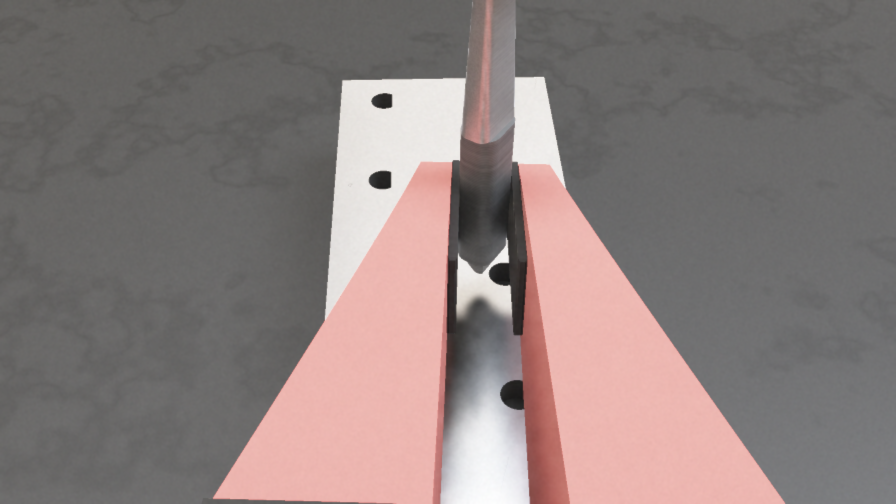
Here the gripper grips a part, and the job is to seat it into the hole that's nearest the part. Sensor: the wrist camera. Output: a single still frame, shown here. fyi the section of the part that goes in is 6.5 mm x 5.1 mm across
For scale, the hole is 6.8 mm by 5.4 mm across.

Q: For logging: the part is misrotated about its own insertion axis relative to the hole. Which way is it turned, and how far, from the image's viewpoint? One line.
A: clockwise 35 degrees

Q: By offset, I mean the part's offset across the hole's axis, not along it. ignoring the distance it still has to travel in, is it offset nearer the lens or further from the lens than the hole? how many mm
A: nearer the lens, 3.6 mm

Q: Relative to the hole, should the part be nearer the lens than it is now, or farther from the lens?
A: Farther

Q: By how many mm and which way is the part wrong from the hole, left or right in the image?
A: 4.9 mm left
